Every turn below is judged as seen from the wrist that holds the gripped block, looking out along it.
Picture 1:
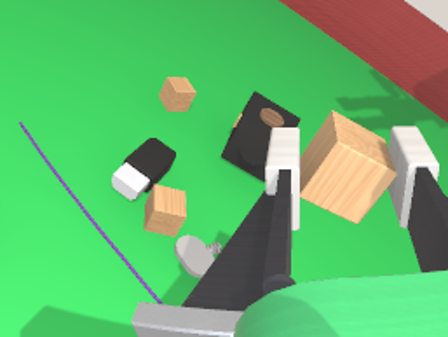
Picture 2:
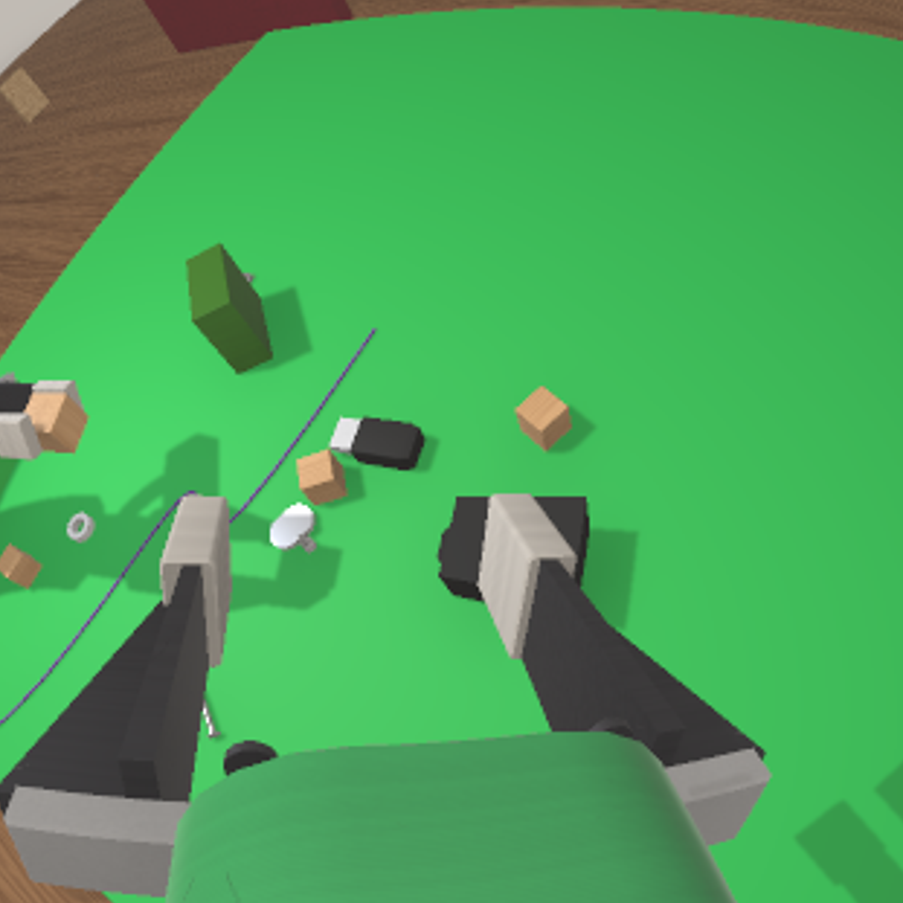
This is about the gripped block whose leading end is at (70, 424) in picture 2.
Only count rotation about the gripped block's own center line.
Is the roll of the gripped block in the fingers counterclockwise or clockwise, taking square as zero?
Clockwise

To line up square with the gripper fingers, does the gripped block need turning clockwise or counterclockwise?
Counterclockwise
